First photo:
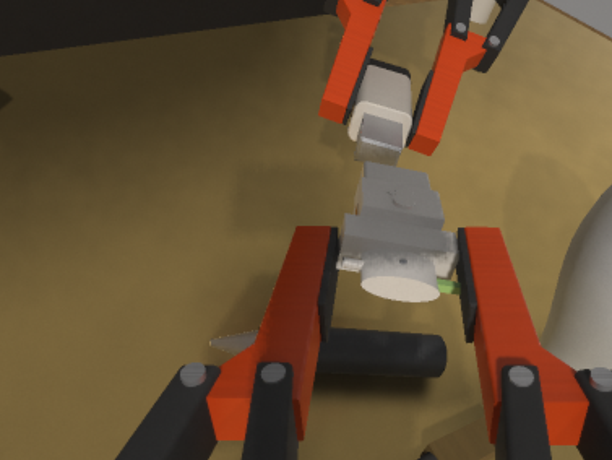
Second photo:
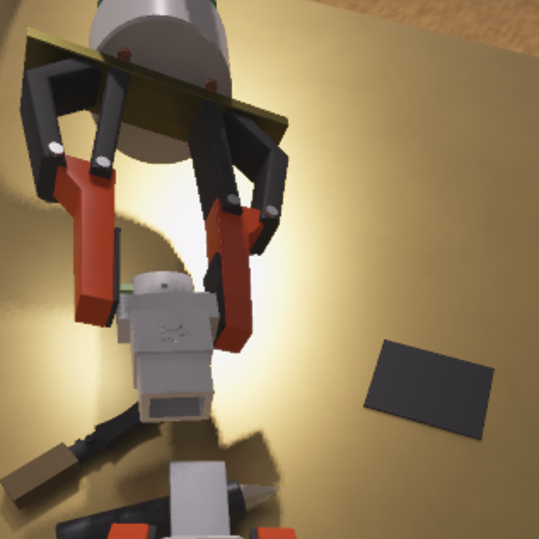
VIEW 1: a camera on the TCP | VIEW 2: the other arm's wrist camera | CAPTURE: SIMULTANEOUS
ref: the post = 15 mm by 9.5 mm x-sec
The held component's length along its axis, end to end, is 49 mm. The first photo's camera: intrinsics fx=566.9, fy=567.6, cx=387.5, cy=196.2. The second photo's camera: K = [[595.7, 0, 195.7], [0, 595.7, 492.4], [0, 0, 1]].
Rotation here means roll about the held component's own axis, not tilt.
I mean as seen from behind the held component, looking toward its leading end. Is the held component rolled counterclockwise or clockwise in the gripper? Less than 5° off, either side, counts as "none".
Clockwise
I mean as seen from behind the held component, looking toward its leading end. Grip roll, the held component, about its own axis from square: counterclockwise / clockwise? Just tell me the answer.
Clockwise
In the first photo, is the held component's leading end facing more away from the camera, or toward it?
Away
